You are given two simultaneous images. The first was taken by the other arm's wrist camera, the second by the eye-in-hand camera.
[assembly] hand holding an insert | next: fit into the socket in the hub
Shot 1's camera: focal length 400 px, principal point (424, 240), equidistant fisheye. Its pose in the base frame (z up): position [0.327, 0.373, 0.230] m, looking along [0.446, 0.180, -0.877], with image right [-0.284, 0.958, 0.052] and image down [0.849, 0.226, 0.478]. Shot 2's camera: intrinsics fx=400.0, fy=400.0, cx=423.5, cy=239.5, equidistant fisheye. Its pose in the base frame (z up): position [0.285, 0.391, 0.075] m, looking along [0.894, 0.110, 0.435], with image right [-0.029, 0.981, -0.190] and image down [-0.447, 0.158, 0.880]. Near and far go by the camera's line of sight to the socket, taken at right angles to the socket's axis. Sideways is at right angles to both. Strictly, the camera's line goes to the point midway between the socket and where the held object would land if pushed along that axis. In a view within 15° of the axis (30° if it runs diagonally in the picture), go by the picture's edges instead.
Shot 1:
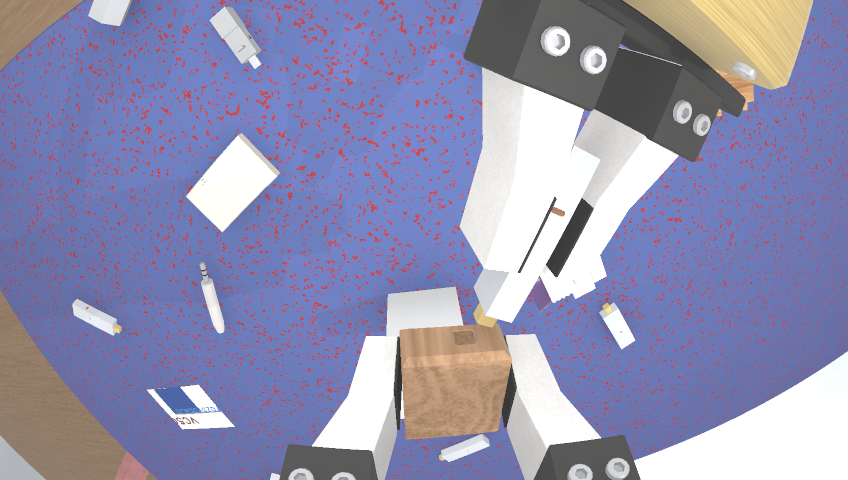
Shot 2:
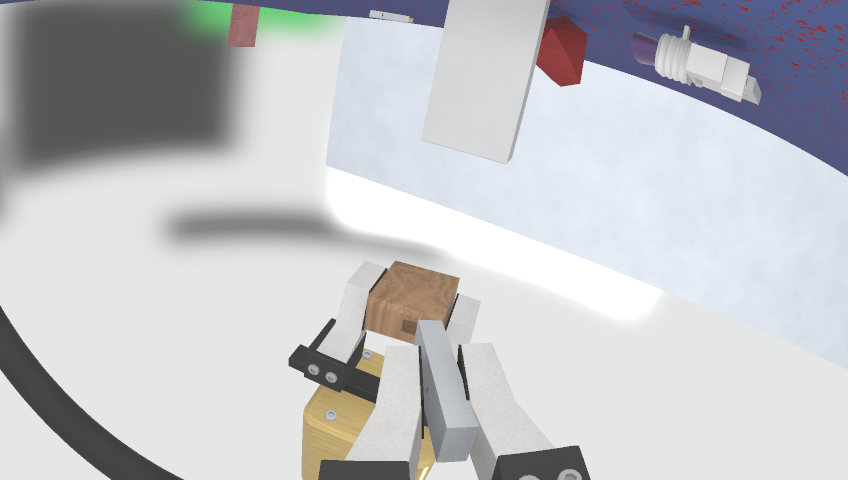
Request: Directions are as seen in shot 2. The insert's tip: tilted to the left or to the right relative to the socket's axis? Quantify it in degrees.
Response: Left, 22.0°
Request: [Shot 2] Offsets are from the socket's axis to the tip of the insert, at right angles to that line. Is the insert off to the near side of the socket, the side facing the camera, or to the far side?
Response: near
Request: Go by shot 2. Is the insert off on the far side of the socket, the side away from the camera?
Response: No
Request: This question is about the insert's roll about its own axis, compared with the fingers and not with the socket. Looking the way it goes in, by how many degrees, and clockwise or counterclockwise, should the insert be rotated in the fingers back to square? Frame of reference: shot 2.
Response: It should be rotated 9.3° counterclockwise back to square.
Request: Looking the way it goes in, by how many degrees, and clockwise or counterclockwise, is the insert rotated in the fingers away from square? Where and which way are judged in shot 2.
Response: It's rotated 9.3° clockwise away from square.
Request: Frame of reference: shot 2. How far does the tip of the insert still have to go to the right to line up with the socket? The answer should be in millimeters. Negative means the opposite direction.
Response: -4.4
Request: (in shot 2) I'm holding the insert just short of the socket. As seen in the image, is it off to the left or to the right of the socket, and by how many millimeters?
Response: To the right, 4.4 mm
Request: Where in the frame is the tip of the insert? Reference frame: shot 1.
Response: (482, 320)
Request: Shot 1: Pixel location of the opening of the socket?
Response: (464, 337)
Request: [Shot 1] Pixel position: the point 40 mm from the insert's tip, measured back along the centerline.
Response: (559, 176)
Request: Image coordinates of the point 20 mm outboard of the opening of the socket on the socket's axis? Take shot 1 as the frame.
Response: (469, 267)
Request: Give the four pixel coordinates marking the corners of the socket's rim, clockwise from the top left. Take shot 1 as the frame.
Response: (452, 331), (472, 329), (476, 343), (455, 344)
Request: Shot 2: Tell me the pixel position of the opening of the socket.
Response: (409, 327)
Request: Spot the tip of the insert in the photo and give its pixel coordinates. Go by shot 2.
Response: (424, 327)
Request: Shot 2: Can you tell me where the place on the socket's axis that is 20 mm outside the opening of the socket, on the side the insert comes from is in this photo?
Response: (389, 364)
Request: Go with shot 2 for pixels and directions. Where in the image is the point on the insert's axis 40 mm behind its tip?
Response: (450, 421)
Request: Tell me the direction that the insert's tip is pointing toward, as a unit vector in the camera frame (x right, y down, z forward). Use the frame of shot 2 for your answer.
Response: [-0.16, -0.38, 0.91]
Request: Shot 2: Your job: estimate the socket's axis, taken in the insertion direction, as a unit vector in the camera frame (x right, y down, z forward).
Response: [0.25, -0.36, 0.90]
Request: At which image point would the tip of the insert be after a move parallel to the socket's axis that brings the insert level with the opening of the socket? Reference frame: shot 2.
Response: (425, 324)
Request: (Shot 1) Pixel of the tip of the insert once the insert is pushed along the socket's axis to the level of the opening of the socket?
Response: (482, 327)
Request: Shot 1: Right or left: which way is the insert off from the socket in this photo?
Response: It's off to the right.
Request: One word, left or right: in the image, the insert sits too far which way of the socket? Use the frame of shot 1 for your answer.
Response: right
